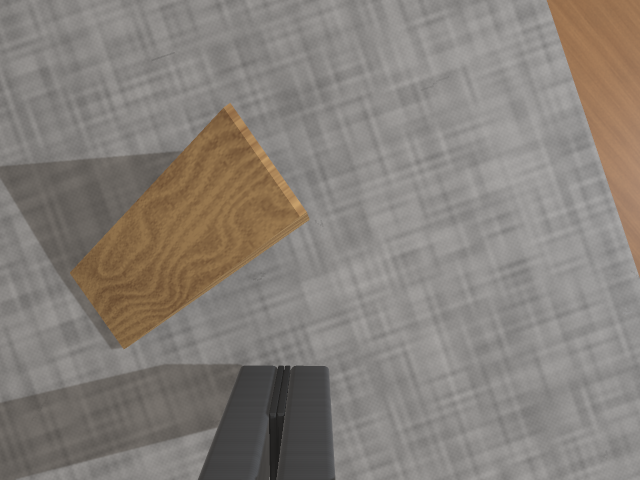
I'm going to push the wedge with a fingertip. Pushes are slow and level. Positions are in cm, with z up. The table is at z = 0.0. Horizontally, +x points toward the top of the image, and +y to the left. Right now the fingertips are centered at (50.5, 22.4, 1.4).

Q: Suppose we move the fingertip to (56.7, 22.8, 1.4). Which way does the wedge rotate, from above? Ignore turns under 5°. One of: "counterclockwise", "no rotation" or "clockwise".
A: counterclockwise

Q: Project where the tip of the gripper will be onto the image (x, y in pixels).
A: (271, 198)

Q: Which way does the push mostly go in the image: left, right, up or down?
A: up

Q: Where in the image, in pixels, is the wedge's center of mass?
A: (207, 226)

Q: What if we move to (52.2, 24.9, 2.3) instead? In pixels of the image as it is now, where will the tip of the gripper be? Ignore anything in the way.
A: (199, 347)

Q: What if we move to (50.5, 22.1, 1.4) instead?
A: (294, 393)

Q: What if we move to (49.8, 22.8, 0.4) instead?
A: (274, 403)

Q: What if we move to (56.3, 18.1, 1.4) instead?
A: (420, 212)
